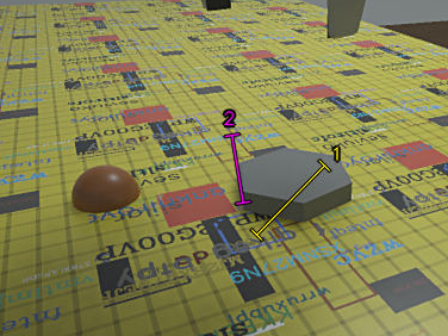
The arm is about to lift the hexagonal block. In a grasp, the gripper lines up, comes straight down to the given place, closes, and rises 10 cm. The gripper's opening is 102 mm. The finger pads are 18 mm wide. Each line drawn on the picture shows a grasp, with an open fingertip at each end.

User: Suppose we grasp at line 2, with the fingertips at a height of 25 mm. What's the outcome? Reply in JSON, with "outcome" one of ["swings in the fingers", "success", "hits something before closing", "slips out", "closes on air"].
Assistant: {"outcome": "closes on air"}
